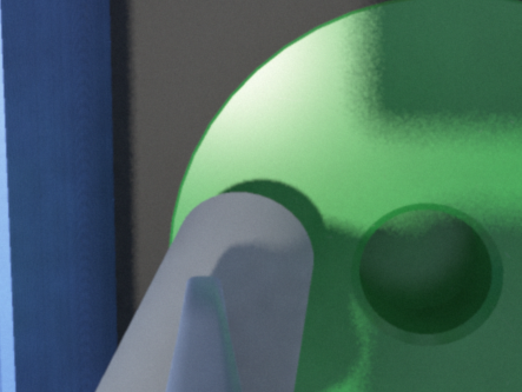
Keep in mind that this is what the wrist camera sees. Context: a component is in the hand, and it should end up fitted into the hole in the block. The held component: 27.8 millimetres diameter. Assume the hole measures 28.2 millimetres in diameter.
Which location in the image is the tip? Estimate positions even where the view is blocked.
[243, 255]
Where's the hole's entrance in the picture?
[426, 275]
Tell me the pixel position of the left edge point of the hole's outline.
[360, 279]
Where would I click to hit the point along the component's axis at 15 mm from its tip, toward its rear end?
[230, 296]
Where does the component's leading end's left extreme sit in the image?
[177, 256]
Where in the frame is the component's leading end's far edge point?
[253, 314]
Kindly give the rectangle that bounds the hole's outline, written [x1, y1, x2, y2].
[360, 211, 494, 337]
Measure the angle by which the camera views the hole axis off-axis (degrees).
19°
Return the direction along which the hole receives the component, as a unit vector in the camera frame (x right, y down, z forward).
[0.15, -0.12, 0.98]
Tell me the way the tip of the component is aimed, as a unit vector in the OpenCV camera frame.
[0.21, -0.35, 0.91]
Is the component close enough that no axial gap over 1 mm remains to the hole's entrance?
No
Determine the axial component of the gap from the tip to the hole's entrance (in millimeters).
17.4 mm
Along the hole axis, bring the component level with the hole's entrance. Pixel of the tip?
[251, 233]
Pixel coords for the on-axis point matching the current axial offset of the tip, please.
[439, 302]
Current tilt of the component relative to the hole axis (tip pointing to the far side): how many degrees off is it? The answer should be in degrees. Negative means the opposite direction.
-13
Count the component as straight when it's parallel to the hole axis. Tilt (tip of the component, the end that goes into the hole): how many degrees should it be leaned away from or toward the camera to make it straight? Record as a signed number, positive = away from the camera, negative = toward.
13°
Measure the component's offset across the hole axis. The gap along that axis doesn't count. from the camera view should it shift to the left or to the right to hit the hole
to the right
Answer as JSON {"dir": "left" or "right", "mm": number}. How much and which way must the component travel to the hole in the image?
{"dir": "right", "mm": 36.9}
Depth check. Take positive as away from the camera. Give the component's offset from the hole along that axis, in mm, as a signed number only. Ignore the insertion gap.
-12.2
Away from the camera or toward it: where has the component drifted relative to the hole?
Toward it
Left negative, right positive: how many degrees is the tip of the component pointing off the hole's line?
6°
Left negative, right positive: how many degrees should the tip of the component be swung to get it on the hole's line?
-6°
